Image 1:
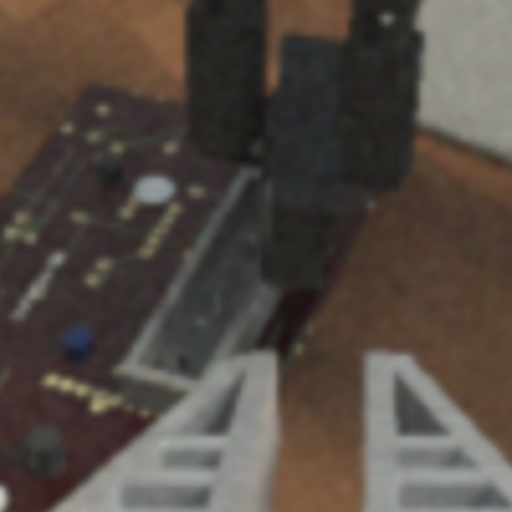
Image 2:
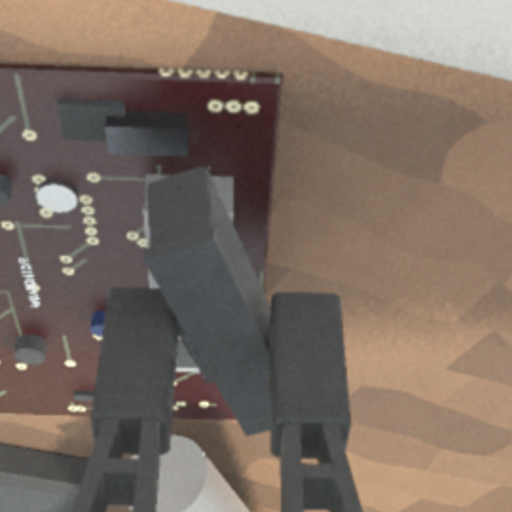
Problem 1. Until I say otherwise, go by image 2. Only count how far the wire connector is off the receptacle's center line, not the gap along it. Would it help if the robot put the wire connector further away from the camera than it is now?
Yes

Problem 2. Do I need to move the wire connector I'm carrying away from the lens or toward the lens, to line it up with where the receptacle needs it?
I need to move it away from the lens.

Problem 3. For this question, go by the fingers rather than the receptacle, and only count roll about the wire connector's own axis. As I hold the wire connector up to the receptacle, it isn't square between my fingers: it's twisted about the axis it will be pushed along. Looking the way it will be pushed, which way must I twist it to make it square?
Clockwise

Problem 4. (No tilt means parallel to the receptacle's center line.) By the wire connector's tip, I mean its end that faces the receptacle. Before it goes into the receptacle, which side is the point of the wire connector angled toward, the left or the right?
It's angled toward the left.

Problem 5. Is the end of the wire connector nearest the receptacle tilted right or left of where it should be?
left

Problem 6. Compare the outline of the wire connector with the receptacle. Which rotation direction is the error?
Counterclockwise

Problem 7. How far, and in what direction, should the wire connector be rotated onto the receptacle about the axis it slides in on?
19.5 degrees clockwise

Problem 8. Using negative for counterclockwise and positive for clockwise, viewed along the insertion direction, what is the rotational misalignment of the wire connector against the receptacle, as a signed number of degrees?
-19.5°

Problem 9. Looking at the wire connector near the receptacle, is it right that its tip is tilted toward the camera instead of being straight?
No

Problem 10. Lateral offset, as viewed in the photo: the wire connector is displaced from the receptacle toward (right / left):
Right

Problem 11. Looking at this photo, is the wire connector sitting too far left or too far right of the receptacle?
It's sitting too far right.

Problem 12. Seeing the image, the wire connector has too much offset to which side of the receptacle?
The right
